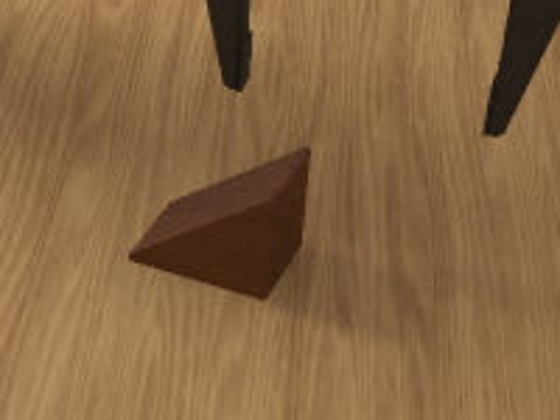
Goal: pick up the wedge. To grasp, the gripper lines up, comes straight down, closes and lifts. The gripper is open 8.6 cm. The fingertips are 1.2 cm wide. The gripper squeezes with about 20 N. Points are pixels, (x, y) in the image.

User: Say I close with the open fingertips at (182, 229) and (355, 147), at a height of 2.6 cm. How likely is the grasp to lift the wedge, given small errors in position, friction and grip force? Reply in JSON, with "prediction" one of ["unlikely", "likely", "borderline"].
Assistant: {"prediction": "borderline"}
